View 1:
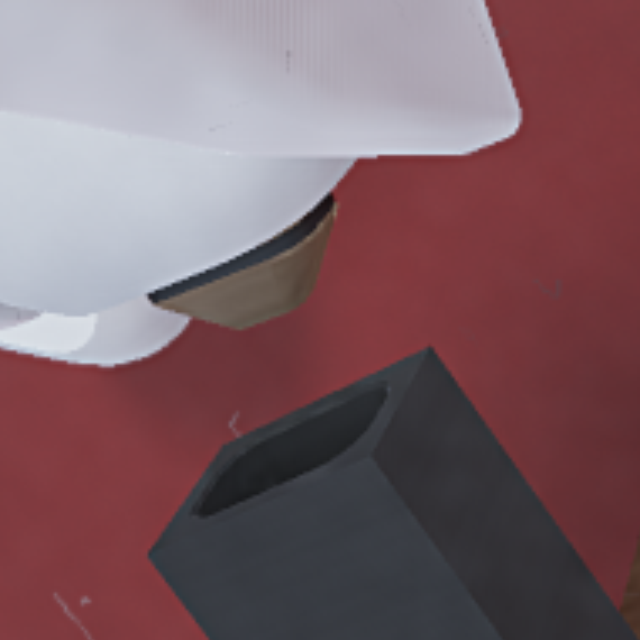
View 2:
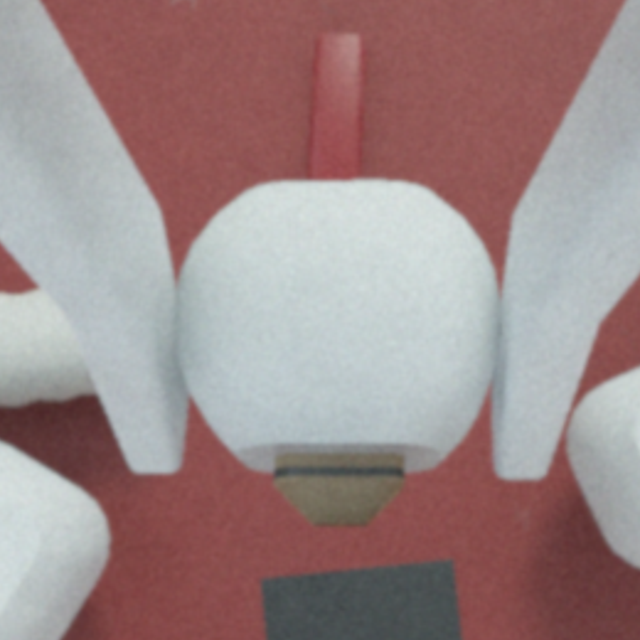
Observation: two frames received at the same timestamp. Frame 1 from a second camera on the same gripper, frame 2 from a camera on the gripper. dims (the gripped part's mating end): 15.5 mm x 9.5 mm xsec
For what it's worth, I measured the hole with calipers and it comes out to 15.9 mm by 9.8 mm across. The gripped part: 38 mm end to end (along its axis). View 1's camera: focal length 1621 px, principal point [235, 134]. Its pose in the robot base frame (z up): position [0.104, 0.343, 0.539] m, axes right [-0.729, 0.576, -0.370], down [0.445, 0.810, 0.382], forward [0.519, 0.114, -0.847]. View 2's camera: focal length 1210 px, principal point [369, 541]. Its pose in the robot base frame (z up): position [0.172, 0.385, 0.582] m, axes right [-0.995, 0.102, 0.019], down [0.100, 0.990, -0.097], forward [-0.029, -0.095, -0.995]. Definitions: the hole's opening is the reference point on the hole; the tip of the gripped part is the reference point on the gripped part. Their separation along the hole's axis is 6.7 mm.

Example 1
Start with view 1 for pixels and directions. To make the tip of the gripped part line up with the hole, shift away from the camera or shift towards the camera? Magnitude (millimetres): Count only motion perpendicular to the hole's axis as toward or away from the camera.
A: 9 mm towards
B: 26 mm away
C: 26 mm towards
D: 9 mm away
A
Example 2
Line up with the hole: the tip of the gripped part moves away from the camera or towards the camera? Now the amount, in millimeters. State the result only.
towards, 9 mm
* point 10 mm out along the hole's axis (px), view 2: [347, 483]
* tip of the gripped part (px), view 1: [275, 307]
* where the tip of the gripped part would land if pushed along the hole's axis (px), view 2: [345, 580]
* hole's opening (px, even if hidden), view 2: [356, 573]
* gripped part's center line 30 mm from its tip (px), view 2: [340, 279]
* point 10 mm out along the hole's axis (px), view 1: [207, 336]
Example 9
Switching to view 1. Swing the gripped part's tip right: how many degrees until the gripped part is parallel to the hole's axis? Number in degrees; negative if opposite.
5
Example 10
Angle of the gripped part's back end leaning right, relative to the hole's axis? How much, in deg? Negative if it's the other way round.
5
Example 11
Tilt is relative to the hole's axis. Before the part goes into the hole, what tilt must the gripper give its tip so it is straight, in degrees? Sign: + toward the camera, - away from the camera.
+3°
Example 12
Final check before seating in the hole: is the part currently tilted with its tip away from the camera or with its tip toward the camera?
It is tilted with its tip 3° away from the camera.
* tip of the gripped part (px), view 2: [339, 525]
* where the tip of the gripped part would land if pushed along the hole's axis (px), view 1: [326, 378]
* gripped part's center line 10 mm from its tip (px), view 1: [209, 196]
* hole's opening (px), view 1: [289, 449]
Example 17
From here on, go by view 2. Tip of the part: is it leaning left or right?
Left.
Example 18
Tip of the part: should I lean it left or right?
Right.
